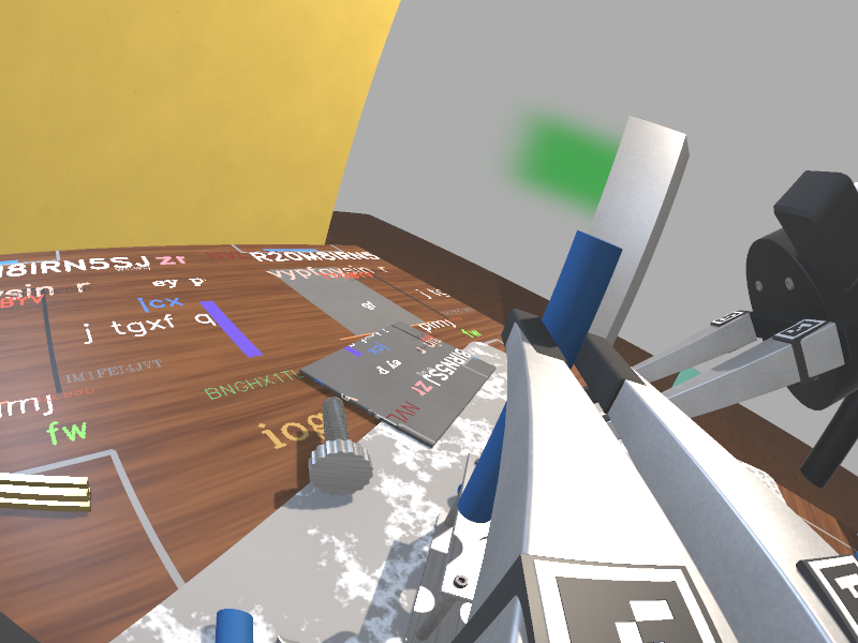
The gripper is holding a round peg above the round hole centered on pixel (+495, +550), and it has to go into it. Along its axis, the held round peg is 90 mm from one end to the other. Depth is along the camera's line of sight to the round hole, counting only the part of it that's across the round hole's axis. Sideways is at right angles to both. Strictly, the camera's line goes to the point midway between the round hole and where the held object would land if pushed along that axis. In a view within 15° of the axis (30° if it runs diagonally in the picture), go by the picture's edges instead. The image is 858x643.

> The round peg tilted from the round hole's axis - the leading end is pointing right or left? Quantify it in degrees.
right, 1°

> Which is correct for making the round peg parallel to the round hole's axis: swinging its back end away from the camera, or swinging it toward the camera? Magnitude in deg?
toward, 1°
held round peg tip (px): [475, 509]
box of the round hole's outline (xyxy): [477, 535, 512, 564]
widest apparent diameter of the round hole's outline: 37 px
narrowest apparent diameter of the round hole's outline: 26 px
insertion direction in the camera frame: [-0.30, 0.89, 0.34]

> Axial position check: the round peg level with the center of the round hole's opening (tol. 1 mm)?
no
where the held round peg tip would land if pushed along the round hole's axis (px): [462, 531]
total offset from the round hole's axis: 13 mm
